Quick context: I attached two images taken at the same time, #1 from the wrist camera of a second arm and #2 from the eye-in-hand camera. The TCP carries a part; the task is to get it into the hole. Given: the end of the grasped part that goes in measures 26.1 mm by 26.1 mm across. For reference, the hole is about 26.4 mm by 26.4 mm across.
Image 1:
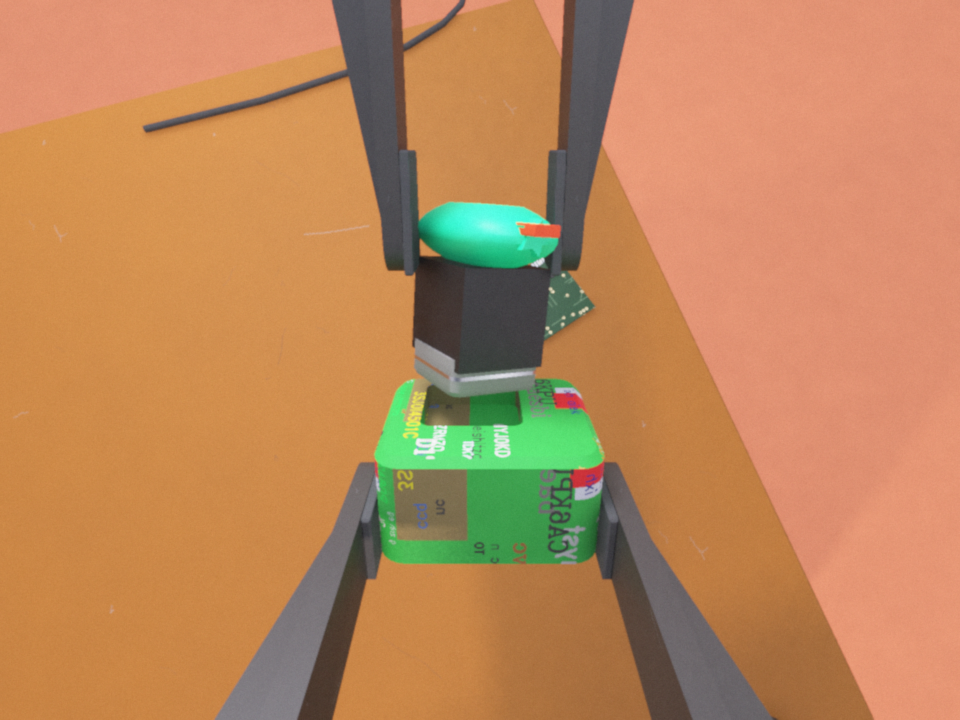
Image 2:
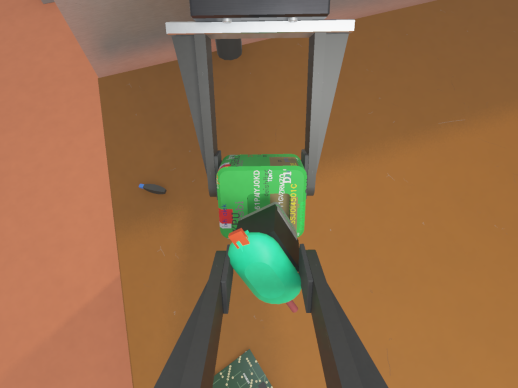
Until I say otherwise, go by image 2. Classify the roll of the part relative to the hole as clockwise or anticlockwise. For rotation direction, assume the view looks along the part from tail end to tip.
Anticlockwise
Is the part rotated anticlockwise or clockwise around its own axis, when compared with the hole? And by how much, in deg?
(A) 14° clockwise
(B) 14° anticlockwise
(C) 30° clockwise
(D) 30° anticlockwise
D
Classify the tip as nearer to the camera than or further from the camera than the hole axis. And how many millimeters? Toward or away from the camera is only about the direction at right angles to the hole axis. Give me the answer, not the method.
Further, 5.2 mm
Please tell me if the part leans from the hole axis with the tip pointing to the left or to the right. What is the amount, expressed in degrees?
Right, 4°
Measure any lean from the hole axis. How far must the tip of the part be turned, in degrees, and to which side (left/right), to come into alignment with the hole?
4 degrees, left
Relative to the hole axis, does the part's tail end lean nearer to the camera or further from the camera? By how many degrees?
Further, 6°
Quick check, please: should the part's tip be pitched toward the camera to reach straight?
No
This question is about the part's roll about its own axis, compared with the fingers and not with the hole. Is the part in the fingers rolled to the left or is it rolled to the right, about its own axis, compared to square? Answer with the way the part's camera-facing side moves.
Left
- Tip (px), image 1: (472, 379)
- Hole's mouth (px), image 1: (472, 403)
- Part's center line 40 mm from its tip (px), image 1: (483, 232)
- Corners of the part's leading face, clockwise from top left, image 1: (413, 370), (488, 364), (534, 388), (453, 398)
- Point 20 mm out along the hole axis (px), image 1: (471, 333)
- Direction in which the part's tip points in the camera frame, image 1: [-0.07, 0.96, 0.26]
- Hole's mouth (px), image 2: (269, 213)
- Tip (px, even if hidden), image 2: (269, 224)
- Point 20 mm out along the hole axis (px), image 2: (270, 229)
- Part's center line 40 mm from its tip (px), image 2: (265, 270)
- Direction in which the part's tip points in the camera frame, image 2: [0.07, -0.48, 0.88]
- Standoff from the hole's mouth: 4.9 mm
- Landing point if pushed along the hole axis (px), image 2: (268, 220)
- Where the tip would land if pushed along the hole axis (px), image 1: (472, 395)
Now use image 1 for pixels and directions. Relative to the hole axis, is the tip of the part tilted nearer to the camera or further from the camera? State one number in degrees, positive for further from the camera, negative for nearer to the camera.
-6
